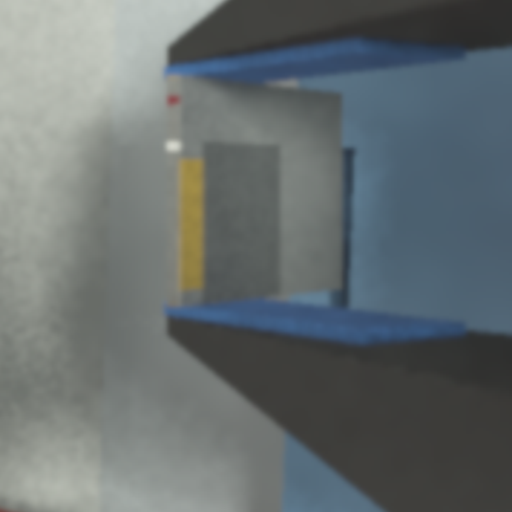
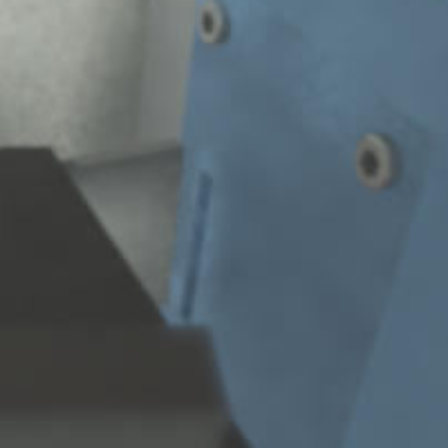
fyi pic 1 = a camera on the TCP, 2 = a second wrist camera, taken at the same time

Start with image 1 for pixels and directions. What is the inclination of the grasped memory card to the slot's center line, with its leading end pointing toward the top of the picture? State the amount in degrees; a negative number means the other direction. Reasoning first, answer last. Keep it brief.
Leading end at [335, 190]
30 mm back along its center line: [184, 190]
If it were straight, that would be at [184, 190]
The difference has a component of 0.0 px toward the top of the picture
At about 9.54 px/mm, that's 0.0 / 9.54 = 0.0 mm
Its rear end leans asin(0.0 / 30) = 0° that way
Answer: 0
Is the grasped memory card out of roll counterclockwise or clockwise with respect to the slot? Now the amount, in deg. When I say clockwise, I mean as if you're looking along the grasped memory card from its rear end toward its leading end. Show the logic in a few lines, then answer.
Across its leading end, its midline runs from [335, 93] to [335, 288]
Matched to the slot, that would run from [339, 93] to [331, 288]
So it's rolled about 3° counterclockwise
Answer: counterclockwise, 3°
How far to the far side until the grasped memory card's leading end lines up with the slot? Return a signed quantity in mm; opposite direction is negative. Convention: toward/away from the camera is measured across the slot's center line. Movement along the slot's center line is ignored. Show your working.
Image 1: leading end at [335, 190], slot at [341, 245]
Image 2: leading end at [173, 225], slot at [195, 252]
Let g be the gap along the axis, d the offset away from image 1's camera, and s the offset downward in image 1
s ≈ -6.8 mm
In image 1 it looks 0.2 mm out along the axis: 0.52 g + 0.85 d + 0.03 s = 0.2
In image 2 it looks 2.0 mm out along the axis: 0.9 g + 0.34 d + 0.26 s = 2.0
Solving: g = 5.2 mm, d = -2.7 mm
Answer: +2.7
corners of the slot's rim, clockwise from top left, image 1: [334, 147], [354, 147], [347, 343], [327, 341]
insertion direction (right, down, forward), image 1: [0.61, 0.00, 0.79]
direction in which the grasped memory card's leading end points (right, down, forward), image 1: [0.61, 0.00, 0.79]
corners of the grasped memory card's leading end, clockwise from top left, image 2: [177, 137], [185, 145], [169, 305], [162, 296]
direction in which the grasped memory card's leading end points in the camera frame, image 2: [0.95, -0.21, 0.25]
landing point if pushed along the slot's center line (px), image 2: [209, 217]
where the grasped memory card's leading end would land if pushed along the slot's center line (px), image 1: [357, 190]
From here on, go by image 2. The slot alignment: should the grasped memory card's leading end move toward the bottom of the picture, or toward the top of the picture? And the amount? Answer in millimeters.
down, 4.0 mm
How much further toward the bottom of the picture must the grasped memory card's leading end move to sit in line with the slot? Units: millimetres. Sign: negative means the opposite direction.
+4.0
